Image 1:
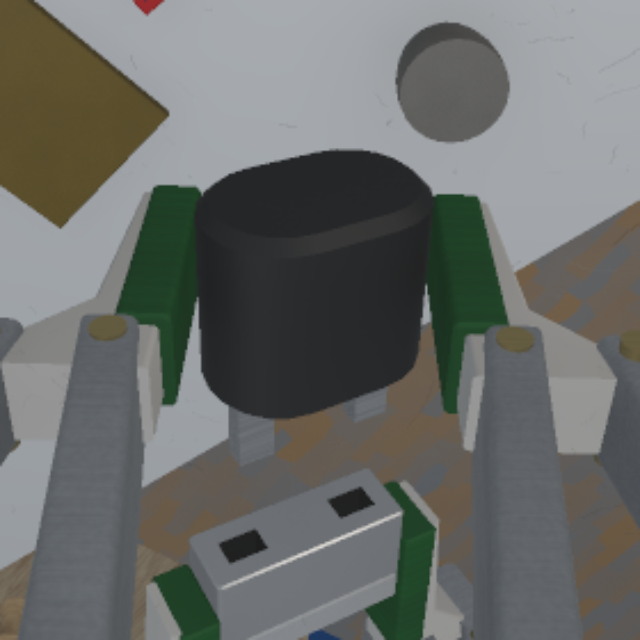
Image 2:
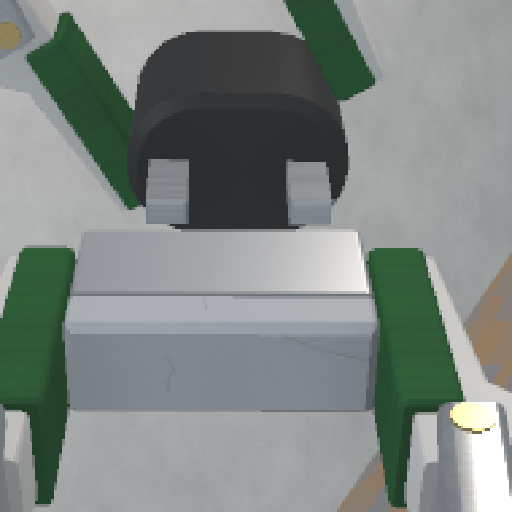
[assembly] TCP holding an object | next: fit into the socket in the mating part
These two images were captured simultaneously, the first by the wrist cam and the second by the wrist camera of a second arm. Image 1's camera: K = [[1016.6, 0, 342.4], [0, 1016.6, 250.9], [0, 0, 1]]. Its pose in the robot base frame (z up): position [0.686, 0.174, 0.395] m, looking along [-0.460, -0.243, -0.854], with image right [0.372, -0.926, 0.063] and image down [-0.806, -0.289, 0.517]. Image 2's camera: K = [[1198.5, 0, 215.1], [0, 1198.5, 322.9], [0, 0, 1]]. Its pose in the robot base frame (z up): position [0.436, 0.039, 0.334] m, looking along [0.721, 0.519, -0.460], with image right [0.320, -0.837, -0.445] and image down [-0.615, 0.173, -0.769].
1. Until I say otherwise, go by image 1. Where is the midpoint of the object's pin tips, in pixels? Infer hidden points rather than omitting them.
(309, 433)
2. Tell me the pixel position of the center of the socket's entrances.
(298, 523)
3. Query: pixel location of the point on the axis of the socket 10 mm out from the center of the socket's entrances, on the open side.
(299, 483)
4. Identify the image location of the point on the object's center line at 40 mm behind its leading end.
(315, 235)
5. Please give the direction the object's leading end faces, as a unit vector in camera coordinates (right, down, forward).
[-0.04, 0.84, 0.54]
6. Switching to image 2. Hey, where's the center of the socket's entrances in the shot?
(221, 271)
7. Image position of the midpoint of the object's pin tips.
(238, 214)
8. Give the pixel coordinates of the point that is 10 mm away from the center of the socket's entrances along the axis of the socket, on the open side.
(221, 236)
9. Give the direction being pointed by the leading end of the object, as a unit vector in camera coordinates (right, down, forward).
[-0.01, 0.54, -0.84]
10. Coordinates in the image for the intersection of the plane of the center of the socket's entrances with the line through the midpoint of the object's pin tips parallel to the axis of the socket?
(239, 280)
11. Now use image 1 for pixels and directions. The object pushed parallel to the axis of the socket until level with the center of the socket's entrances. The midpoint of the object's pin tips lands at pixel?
(306, 513)
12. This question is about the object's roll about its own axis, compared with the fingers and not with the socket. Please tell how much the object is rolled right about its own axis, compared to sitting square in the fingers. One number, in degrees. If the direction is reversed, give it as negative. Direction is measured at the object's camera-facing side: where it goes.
30
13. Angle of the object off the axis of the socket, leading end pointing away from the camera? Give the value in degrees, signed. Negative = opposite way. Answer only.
0
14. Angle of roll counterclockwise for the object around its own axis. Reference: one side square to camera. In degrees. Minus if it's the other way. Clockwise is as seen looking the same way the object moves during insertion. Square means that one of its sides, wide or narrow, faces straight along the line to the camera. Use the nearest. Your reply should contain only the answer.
30
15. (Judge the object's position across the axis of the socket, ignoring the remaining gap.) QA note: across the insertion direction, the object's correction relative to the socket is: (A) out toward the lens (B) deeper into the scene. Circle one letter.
A
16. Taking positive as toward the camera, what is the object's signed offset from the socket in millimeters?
-2.5 mm
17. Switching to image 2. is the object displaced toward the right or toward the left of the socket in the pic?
toward the right
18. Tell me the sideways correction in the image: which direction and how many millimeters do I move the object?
Left, 2.5 mm
